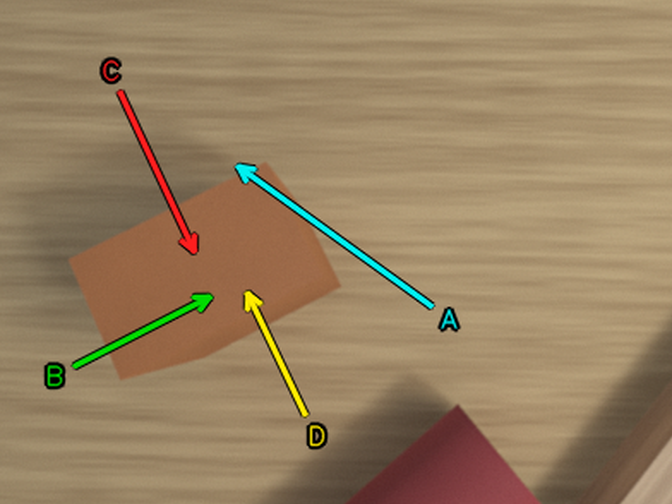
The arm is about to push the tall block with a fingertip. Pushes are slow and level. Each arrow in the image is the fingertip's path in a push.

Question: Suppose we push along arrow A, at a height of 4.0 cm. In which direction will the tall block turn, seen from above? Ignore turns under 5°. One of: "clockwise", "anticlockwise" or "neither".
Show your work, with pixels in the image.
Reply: The push goes from (431, 305) to (238, 166).
In the image, it goes mostly left.
The center of mass is at (230, 275). Projected to the push's height, it's at (223, 274).
The push's line passes above the center of mass.
Pushing left, above the center of mass, turns it counterclockwise.
Answer: anticlockwise
